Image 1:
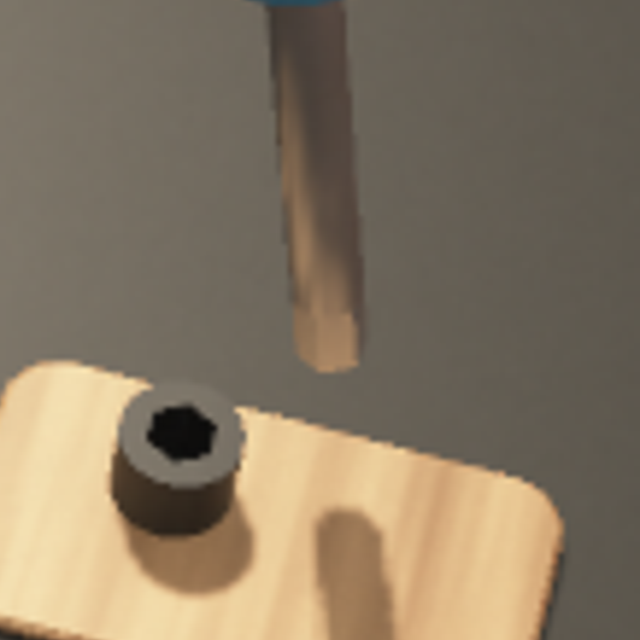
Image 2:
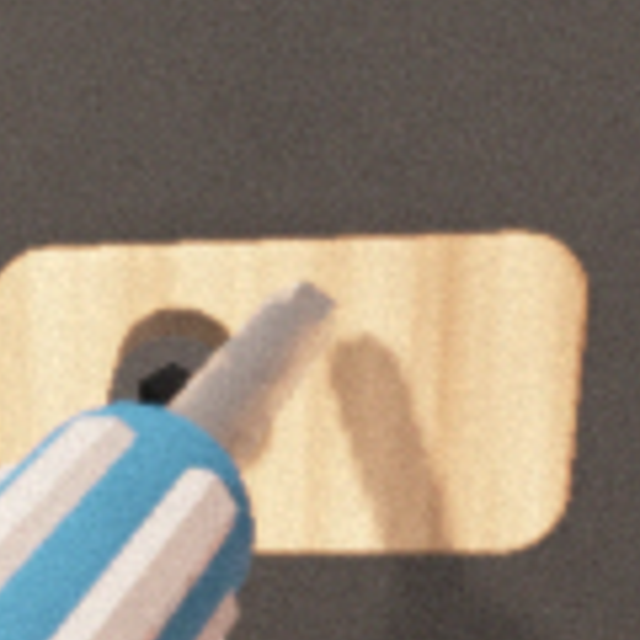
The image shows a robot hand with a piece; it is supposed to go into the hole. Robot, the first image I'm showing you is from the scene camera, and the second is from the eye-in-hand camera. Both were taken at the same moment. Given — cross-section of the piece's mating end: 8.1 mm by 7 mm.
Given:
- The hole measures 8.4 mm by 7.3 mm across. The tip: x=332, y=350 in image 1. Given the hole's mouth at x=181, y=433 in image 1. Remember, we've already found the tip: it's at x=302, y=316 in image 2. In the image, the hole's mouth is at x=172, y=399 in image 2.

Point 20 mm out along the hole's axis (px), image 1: x=202, y=329
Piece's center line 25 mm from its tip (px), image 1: x=320, y=197
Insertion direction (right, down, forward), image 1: [-0.05, 0.55, 0.83]
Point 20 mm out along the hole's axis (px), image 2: x=161, y=466
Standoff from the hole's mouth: 7 mm
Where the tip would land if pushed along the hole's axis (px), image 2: x=302, y=295
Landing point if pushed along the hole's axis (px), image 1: x=323, y=386
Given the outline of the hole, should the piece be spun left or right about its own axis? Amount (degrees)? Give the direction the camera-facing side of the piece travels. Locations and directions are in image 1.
Right, 5.1 degrees
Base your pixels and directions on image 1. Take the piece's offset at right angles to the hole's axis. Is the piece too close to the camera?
No.
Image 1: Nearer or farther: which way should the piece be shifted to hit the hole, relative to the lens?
Nearer
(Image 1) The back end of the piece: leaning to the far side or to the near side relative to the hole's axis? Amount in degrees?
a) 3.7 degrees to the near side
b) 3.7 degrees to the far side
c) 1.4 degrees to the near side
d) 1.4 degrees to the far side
b
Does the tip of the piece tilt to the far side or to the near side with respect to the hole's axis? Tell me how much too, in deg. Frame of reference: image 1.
Near side, 3.7 degrees
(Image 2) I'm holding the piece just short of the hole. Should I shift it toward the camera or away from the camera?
I should shift it away from the camera.
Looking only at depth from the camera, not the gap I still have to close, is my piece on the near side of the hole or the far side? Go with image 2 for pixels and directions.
It's on the near side.
